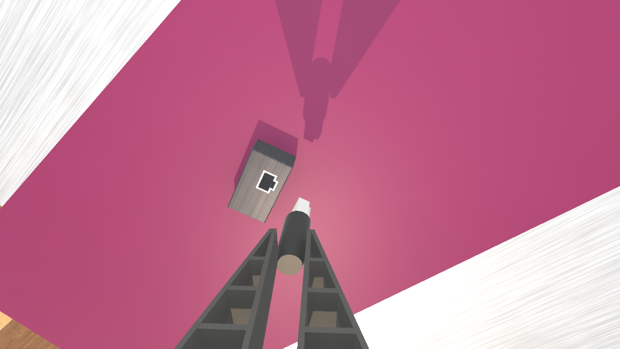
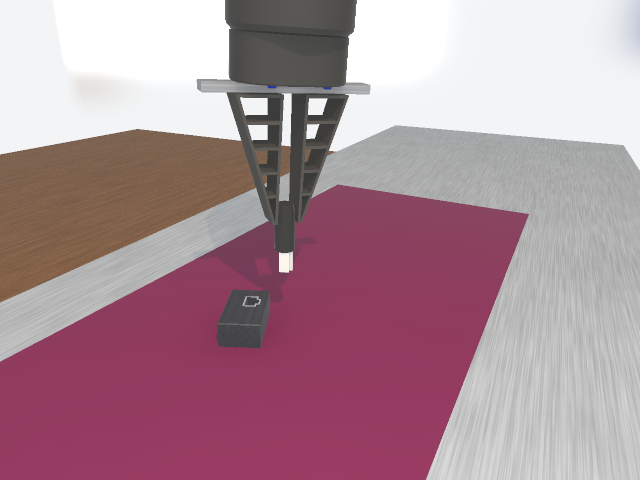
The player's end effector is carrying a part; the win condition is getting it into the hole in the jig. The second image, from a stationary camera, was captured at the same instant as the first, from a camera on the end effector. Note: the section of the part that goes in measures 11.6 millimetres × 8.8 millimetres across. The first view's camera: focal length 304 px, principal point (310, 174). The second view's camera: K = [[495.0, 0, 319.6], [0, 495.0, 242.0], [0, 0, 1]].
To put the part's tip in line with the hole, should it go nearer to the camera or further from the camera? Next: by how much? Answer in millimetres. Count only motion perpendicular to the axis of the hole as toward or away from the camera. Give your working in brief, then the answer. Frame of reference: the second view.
The second view: leading end at (284, 268), hole at (250, 301)
The first view: leading end at (300, 207), hole at (266, 182)
Let g be the gap along the axis, d the offset away from the second view's camera, and s the offset to the right in the second view
s ≈ 24.2 mm
In the second view it looks 21.2 mm out along the axis: 0.88 g + 0.48 d - 0.02 s = 21.2
In the first view it looks 5.7 mm out along the axis: 0.5 g - 0.86 d - 0.1 s = 5.7
Solving: g = 22.6 mm, d = 3.7 mm
=> 3.7 mm nearer
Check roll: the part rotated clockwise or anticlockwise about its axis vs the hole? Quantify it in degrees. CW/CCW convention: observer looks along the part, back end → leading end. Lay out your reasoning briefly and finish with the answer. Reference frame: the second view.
Across its leading end, its midline runs from (278, 268) to (291, 269)
Matched to the hole, that would run from (278, 268) to (291, 269)
So it's rolled about 0°
=> 0 degrees
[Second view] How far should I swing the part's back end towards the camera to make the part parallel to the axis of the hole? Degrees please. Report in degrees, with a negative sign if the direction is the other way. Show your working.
If it were straight, the part would be seen about 65° from end-on
It's seen about 65° from end-on
Its back end leans 65 - 65 = 0°
=> 0
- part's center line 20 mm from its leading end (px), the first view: (296, 227)
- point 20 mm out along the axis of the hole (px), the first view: (259, 197)
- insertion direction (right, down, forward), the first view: [0.07, -0.44, 0.90]
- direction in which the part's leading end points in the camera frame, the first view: [0.07, -0.44, 0.90]
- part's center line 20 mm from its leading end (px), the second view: (284, 242)
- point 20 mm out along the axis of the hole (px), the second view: (249, 275)
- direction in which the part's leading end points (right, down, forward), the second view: [-0.02, 0.93, 0.37]
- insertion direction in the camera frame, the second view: [-0.02, 0.93, 0.37]
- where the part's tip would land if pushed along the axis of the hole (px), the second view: (285, 297)
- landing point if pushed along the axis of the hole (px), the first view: (303, 188)
